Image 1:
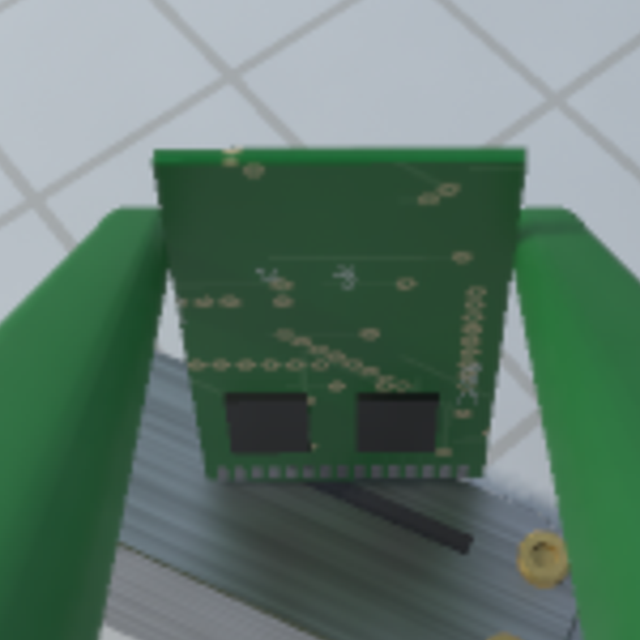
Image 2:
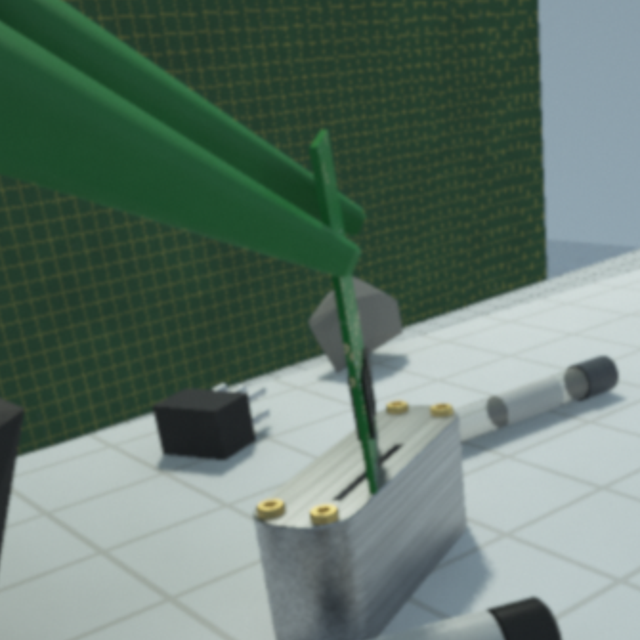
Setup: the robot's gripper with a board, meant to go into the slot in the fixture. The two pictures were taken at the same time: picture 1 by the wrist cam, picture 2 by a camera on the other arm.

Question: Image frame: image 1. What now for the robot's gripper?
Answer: Tilt the board's top 3 deg to the far side, pivoting on its tip. Turn it 25 deg clockwise, as seen from its top. Shift the board 0.8 mm left and 1.2 mm to the near side. Then push it straight in.
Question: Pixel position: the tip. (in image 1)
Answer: (344, 472)
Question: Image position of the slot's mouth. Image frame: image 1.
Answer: (338, 488)
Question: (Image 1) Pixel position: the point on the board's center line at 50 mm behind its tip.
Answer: (341, 262)
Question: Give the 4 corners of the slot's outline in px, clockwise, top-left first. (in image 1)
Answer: (218, 425), (474, 536), (466, 555), (209, 443)
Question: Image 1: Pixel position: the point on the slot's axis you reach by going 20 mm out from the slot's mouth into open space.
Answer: (334, 408)
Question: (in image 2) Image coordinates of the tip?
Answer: (374, 464)
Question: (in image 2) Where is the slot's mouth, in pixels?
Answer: (370, 470)
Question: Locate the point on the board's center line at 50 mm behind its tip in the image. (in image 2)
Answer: (335, 237)
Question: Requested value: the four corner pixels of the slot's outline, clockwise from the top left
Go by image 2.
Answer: (330, 500), (395, 443), (404, 444), (340, 501)
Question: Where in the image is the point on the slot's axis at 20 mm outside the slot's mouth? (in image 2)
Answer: (359, 385)
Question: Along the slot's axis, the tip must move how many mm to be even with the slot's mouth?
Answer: 1.6 mm
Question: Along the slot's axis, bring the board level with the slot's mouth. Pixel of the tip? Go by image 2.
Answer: (375, 471)
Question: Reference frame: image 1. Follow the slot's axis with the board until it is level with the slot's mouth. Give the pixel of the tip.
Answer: (345, 478)
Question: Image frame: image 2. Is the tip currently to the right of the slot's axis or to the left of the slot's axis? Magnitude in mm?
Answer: right, 1.2 mm
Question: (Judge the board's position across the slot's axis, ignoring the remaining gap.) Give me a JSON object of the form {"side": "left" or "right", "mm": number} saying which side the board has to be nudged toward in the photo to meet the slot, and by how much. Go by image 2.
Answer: {"side": "left", "mm": 1.2}
